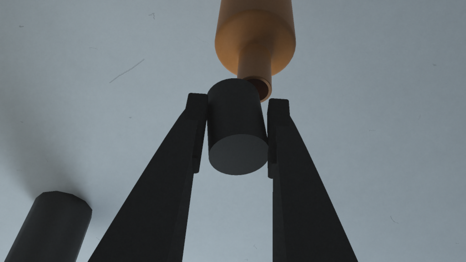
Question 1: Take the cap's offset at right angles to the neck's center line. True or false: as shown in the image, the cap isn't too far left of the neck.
False
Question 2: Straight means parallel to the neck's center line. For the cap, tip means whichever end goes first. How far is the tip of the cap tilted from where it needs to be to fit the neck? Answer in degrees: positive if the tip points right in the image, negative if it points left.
-7.5°
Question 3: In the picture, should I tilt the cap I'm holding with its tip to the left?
No
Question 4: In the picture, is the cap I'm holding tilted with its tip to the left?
Yes
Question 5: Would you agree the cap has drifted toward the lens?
No
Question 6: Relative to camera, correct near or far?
Near
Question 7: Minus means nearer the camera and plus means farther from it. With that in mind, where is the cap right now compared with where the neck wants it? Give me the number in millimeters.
+1.1 mm
